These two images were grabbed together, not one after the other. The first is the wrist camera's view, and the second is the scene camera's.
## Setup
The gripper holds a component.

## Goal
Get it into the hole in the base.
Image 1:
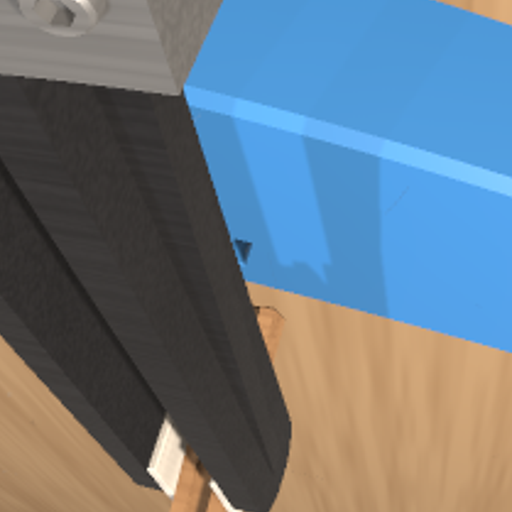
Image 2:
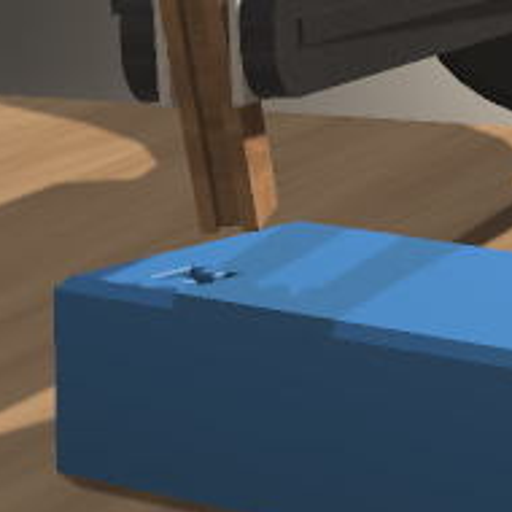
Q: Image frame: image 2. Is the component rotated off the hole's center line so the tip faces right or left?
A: right
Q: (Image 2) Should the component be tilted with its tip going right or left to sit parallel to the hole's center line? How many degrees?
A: left, 10.0 degrees
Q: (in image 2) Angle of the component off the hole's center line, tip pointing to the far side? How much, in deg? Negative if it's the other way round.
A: 11.2
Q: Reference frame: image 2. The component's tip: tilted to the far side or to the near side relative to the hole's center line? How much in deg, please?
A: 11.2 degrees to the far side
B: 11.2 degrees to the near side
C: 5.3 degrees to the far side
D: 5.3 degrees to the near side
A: A
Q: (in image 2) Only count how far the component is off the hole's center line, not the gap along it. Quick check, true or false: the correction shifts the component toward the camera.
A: False
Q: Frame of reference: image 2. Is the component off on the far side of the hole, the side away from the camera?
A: No
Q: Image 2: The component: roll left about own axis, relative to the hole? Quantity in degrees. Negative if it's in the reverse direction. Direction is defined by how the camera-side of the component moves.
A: -18.4
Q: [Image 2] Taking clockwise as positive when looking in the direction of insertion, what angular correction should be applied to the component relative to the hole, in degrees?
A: 18.4°
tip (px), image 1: (256, 307)
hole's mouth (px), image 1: (221, 247)
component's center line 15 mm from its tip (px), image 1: (229, 408)
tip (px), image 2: (240, 221)
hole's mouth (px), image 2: (196, 275)
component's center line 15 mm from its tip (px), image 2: (218, 99)
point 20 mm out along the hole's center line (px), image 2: (196, 106)
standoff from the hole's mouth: 7.4 mm
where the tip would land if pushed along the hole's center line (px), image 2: (239, 283)
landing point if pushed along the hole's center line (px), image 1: (268, 261)
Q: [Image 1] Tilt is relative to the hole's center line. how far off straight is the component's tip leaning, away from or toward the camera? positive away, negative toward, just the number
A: -14.9°
